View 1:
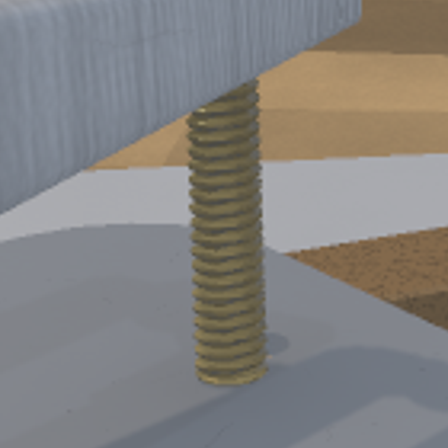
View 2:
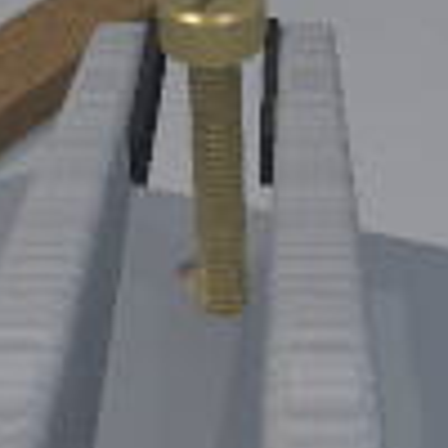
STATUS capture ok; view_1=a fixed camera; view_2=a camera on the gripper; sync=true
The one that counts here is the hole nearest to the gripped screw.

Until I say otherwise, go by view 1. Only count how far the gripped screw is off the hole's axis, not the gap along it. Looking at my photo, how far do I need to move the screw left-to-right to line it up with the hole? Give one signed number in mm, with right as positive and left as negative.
+2 mm
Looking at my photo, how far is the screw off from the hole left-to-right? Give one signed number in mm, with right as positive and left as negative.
-2 mm
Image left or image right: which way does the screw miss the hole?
Image left
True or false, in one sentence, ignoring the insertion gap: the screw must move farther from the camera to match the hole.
True, it must move farther from the camera.
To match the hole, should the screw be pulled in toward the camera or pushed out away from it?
Pushed out
